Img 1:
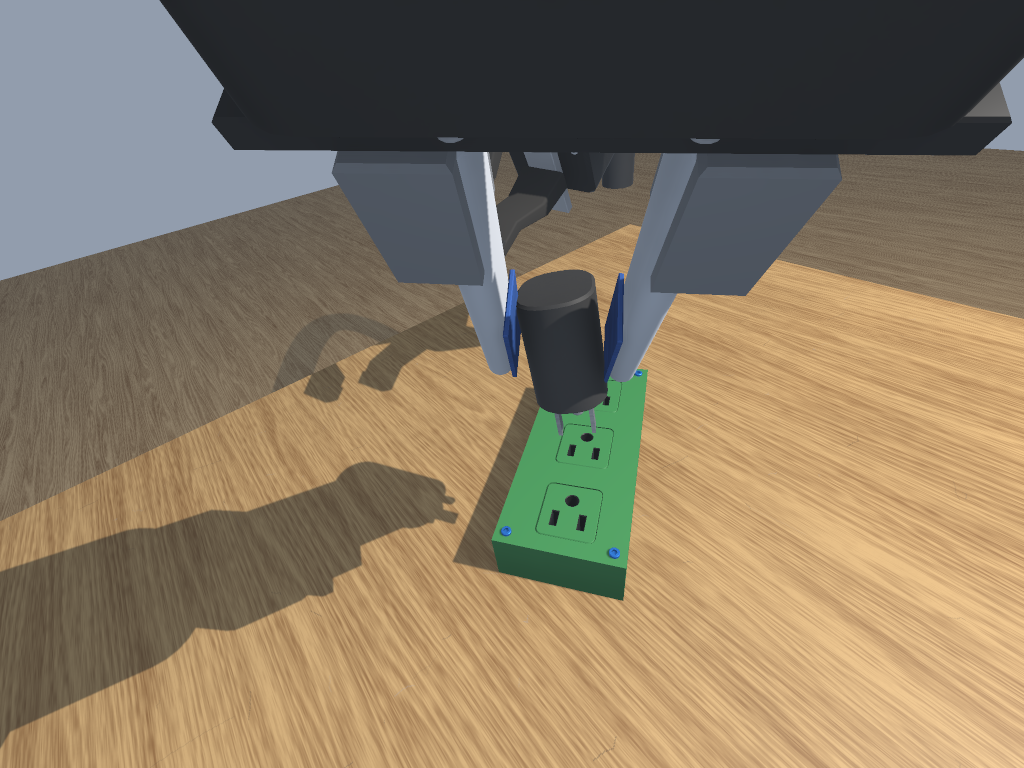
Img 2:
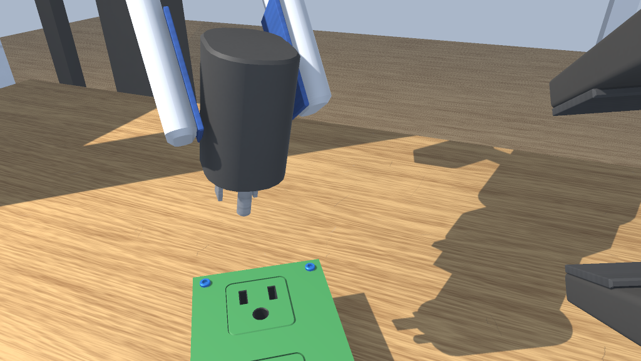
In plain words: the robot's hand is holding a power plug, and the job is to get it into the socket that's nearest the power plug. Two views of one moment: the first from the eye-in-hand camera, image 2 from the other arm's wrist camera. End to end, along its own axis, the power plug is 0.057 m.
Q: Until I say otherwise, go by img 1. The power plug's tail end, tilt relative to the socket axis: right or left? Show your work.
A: Leading end at (577, 421)
50 mm back along its center line: (557, 305)
If it were straight, that would be at (575, 310)
The difference has a component of 17.5 px left
At about 3.02 px/mm, that's 17.5 / 3.02 = 5.8 mm
Its tail end leans asin(5.8 / 50) = 7° that way, so its leading end points right
=> left

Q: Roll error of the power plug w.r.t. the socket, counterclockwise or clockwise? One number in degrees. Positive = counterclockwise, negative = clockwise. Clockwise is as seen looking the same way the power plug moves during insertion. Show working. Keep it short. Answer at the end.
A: Across its leading end, its midline runs from (560, 422) to (596, 419)
Matched to the socket, that would run from (560, 421) to (595, 421)
So it's rolled about 10° counterclockwise
=> 10

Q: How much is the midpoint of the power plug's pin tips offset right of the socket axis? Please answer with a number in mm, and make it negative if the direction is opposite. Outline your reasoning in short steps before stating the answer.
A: Leading end at (577, 421), socket at (569, 510)
Gap along the axis ≈ 54.2 mm
Pushed straight in, it lands at (579, 505)
Its miss has a component of 10.2 px right
Scale that way ≈ 2.15 px/mm
Offset = 10.2 / 2.15 = 4.7 mm
=> 4.7

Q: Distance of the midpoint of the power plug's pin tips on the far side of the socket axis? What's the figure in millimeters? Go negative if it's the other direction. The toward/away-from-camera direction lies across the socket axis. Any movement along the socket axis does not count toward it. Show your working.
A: Img 1: leading end at (577, 421), socket at (569, 510)
Img 2: leading end at (239, 203), socket at (259, 303)
Let g be the gap along the axis, d the offset away from img 1's camera, and s the offset to the right in img 1
s ≈ 4.7 mm
In img 1 it looks 34.1 mm out along the axis: 0.58 g + 0.81 d - 0.02 s = 34.1
In img 2 it looks 35.0 mm out along the axis: 0.7 g - 0.69 d - 0.18 s = 35.0
Solving: g = 54.4 mm, d = 3.3 mm
=> 3.3
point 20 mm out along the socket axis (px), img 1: (568, 483)
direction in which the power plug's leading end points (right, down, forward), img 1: [0.21, 0.83, 0.52]
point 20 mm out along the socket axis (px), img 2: (255, 267)
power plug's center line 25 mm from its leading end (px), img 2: (243, 141)
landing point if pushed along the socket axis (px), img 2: (250, 312)
